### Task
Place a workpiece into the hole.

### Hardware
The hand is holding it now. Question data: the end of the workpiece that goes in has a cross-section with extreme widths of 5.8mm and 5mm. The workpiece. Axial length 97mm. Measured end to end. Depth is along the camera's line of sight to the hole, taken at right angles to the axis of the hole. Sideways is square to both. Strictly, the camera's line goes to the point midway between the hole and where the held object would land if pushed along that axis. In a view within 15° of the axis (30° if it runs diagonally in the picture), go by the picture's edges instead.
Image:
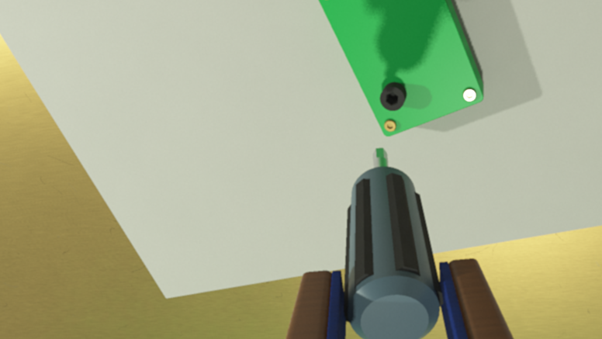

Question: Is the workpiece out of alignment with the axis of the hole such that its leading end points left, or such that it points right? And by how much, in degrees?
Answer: 11° left
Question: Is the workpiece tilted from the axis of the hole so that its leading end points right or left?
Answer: left
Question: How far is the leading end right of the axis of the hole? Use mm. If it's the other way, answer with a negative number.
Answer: 5.3
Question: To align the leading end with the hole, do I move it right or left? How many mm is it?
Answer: 5.3 mm left
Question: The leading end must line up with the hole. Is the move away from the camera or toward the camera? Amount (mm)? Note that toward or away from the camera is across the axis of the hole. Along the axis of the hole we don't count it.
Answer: 7.5 mm toward
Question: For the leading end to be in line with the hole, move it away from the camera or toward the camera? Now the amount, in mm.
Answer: 7.5 mm toward
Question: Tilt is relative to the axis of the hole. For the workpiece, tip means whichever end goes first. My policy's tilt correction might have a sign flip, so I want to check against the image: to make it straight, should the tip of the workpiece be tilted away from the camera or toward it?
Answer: The tip should be tilted toward the camera.
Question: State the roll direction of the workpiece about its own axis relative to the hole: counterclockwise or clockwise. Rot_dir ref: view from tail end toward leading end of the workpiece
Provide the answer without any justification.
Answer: clockwise
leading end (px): [379, 153]
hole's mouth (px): [392, 99]
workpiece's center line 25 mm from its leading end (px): [382, 181]
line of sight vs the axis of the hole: 20°
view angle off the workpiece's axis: 24°
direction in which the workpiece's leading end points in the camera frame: [-0.05, -0.47, 0.88]
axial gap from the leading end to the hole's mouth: 41.2 mm
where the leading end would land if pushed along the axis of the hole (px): [395, 117]
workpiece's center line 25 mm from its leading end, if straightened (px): [367, 181]
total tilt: 13°
